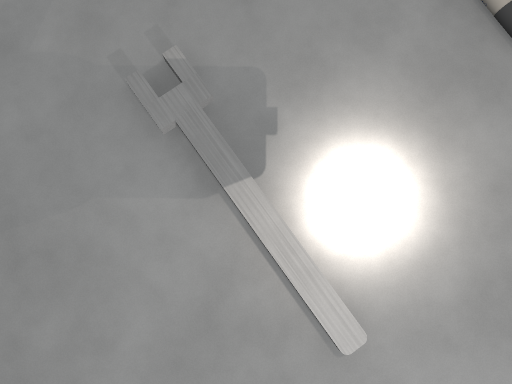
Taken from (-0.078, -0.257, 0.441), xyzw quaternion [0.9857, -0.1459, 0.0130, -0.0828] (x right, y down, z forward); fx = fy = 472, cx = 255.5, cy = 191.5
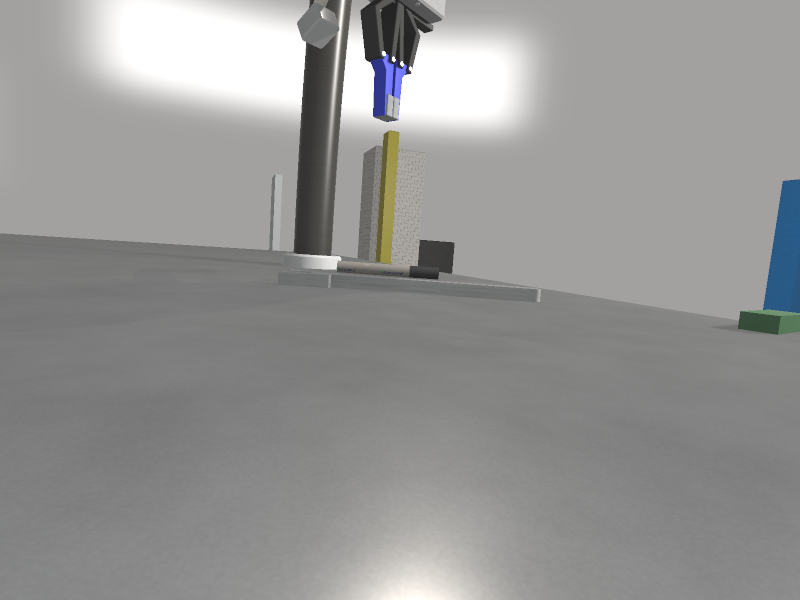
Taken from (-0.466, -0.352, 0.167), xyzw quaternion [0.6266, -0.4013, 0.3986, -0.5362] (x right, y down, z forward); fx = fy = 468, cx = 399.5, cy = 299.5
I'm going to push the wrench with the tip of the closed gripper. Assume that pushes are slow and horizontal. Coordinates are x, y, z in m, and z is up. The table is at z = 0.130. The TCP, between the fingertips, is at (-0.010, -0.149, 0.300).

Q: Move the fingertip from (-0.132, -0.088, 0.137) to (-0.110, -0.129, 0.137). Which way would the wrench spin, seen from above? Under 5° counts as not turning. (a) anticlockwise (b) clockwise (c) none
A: c
